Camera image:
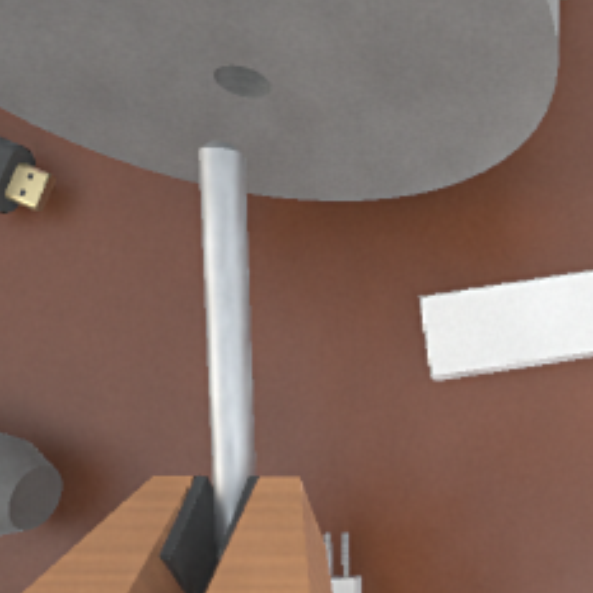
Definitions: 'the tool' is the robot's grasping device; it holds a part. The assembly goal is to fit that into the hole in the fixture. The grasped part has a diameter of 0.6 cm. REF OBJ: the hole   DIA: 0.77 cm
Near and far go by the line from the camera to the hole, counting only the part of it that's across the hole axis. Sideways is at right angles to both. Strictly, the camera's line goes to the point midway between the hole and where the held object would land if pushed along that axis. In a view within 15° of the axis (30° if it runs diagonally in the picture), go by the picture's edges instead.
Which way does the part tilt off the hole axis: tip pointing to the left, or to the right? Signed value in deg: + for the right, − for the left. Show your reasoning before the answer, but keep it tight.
Tip at [221, 146]
50 mm back along its center line: [235, 489]
If it were straight, that would be at [209, 494]
The difference has a component of 25.6 px to the right
At about 7.51 px/mm, that's 25.6 / 7.51 = 3.4 mm
Its tail end leans asin(3.4 / 50) = 4° that way, so its tip points to the left
So: -4
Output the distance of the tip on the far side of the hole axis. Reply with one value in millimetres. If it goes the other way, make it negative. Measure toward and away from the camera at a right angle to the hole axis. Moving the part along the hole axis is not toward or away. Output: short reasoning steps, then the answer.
Tip at [221, 146], hole at [243, 82]
Gap along the axis ≈ 9.5 mm
Pushed straight in, it lands at [224, 82]
Its miss has a component of 4.5 px further from the camera
Scale that way ≈ 3.82 px/mm
Offset = 4.5 / 3.82 = 1.2 mm
So: 1.2
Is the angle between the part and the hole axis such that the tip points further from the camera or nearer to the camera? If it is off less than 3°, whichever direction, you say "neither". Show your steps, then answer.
If it were straight, the part would be seen about 64° from end-on
It's seen about 75° from end-on
Its tail end leans 75 - 64 = 11° further from the camera, so its tip points nearer to the camera
So: Nearer
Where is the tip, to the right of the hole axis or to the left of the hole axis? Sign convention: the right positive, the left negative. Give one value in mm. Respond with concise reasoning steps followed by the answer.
Tip at [221, 146], hole at [243, 82]
Gap along the axis ≈ 9.5 mm
Pushed straight in, it lands at [224, 82]
Its miss has a component of 19.8 px to the left
Scale that way ≈ 7.8 px/mm
Offset = 19.8 / 7.8 = 2.5 mm
So: -2.5
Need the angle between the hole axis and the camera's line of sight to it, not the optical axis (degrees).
60°
